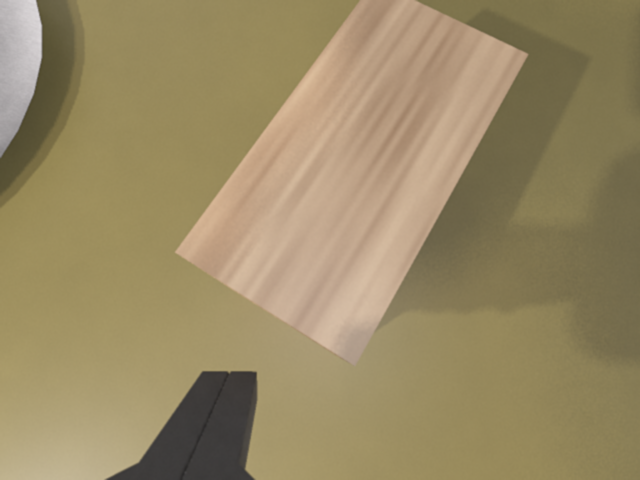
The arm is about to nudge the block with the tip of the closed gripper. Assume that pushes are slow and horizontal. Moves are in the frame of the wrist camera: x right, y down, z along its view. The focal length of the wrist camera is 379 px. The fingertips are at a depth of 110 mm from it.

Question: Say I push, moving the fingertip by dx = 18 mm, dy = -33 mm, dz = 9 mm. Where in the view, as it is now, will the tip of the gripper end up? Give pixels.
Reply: (293, 268)

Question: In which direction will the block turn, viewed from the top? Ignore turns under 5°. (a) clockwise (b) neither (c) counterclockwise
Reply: b

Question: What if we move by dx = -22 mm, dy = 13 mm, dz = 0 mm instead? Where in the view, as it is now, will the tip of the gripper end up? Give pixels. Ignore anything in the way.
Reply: (152, 429)

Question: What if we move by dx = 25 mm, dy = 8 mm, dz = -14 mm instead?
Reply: (315, 437)

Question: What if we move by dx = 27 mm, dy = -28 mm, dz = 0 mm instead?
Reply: (320, 290)

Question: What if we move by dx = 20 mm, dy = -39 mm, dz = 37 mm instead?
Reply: (303, 247)

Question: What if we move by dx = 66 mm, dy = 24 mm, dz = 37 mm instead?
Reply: (422, 409)

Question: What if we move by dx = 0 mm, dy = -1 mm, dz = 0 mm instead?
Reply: (229, 381)
